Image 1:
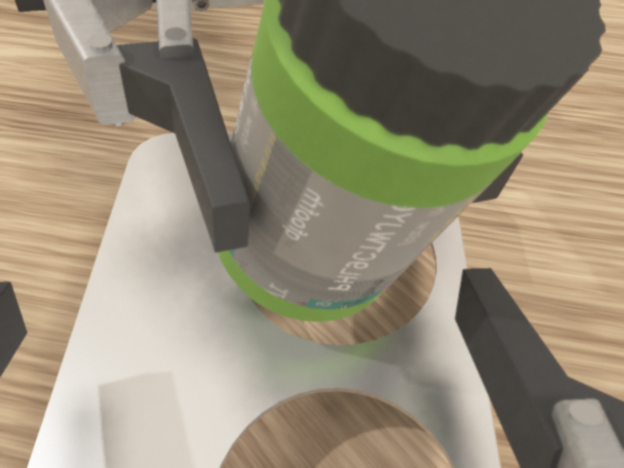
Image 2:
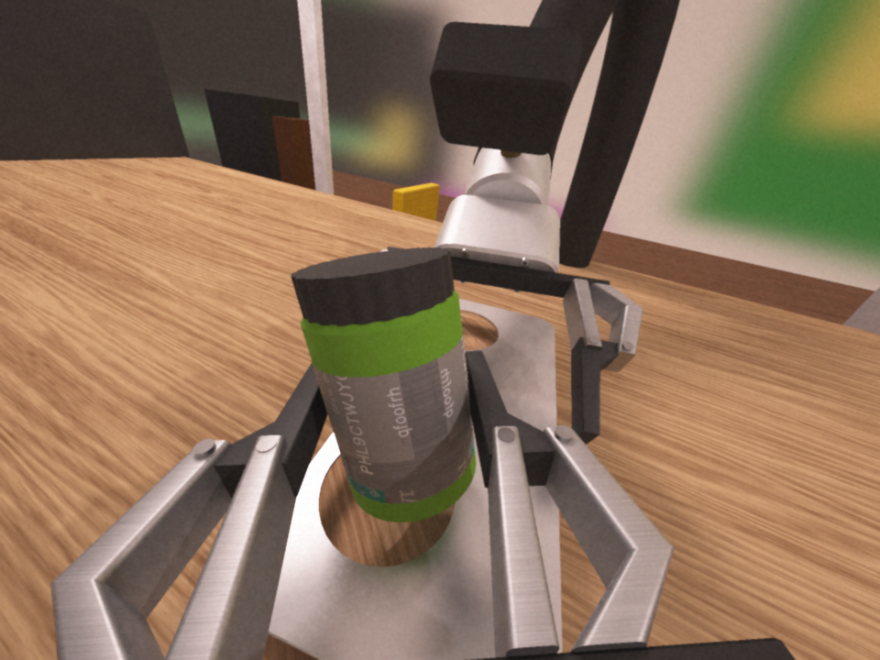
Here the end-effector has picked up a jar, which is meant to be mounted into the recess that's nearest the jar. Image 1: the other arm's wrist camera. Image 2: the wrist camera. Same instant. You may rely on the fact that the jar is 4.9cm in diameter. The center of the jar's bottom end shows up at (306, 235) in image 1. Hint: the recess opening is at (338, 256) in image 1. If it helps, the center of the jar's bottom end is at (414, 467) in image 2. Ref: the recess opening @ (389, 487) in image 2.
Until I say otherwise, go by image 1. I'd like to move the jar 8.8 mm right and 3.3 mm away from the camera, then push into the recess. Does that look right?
Not yet. Swing the jar's rear end 16° left and 8° away from the camera, pivoting on its leading end. Then make that move, and slide it straight in.
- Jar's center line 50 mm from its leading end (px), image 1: (375, 110)
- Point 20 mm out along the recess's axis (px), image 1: (340, 211)
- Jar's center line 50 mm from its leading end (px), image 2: (391, 354)
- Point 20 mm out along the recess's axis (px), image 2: (390, 458)
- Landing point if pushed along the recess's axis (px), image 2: (412, 487)
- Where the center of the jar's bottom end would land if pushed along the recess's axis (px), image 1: (307, 265)
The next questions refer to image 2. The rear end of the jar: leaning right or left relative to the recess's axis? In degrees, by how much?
Left, 13°
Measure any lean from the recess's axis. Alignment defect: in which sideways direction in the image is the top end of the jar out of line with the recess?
Left
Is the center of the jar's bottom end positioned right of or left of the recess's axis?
Right
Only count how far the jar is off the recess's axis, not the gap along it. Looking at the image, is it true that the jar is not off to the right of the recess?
No
